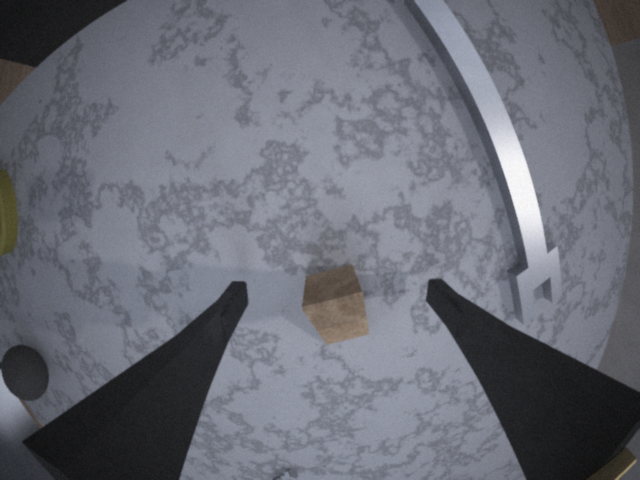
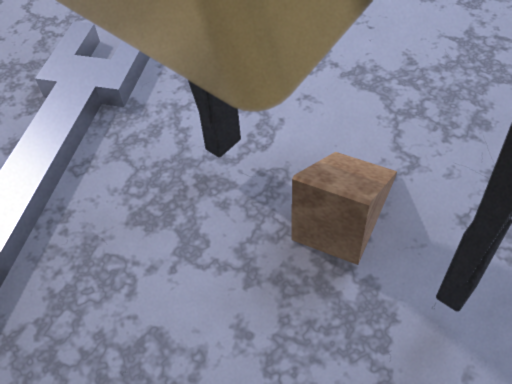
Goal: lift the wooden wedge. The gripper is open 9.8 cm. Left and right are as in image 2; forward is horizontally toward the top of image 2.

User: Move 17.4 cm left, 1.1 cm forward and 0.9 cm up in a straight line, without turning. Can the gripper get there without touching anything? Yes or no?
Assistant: Yes
